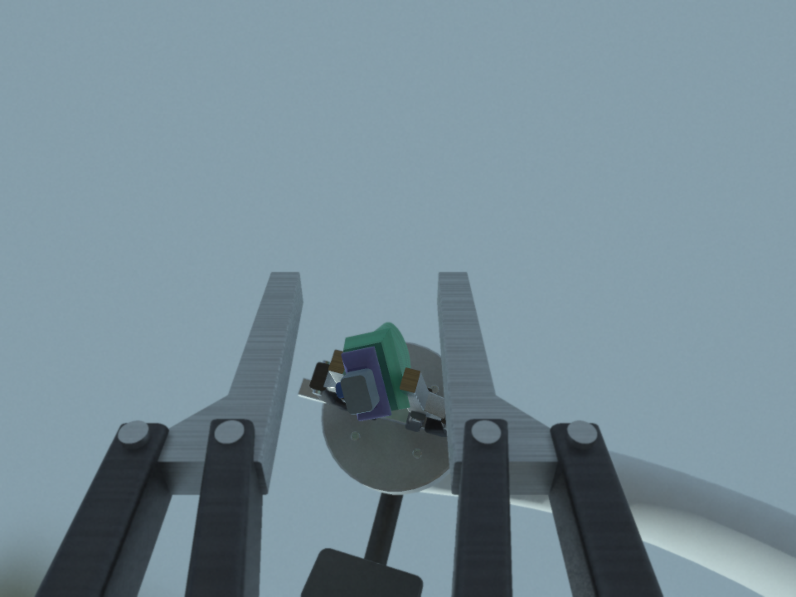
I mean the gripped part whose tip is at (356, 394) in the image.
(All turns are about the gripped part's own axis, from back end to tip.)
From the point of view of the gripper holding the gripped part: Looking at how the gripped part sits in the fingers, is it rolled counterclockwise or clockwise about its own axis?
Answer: clockwise
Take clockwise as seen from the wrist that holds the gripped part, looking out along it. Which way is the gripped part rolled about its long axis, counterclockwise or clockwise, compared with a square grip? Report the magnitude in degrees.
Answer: 26° clockwise
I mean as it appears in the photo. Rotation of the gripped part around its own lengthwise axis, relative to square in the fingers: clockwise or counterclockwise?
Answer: counterclockwise
